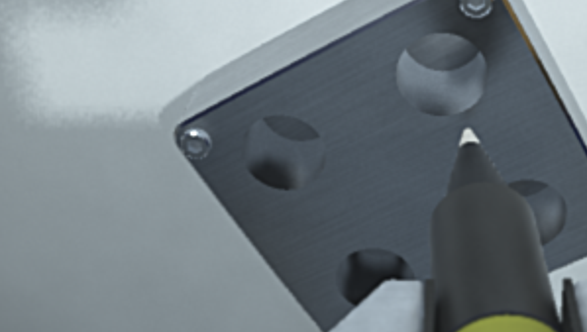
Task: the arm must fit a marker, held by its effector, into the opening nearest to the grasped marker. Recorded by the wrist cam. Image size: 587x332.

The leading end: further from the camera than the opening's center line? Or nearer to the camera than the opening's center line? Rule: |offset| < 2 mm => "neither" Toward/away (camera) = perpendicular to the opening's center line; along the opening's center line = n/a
further

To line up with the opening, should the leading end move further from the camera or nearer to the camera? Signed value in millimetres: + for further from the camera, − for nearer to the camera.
-11.4

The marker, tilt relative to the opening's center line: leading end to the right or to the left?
left

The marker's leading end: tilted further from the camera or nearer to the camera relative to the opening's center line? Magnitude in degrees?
further, 4°

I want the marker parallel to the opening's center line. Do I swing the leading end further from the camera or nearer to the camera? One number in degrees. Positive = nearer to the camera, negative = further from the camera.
4

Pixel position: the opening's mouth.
x=441, y=75

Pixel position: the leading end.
x=467, y=132

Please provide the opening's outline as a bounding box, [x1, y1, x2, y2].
[396, 33, 487, 115]

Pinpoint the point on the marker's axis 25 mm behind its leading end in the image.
x=476, y=188

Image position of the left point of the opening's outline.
x=396, y=75

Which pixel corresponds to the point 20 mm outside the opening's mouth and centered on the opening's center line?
x=440, y=120

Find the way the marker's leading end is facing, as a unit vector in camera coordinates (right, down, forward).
[-0.05, -0.43, 0.90]

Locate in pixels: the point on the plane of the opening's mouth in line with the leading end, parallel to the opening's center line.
x=467, y=122

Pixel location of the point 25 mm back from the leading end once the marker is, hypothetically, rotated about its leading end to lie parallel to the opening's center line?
x=469, y=196

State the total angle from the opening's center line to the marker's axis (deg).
5°
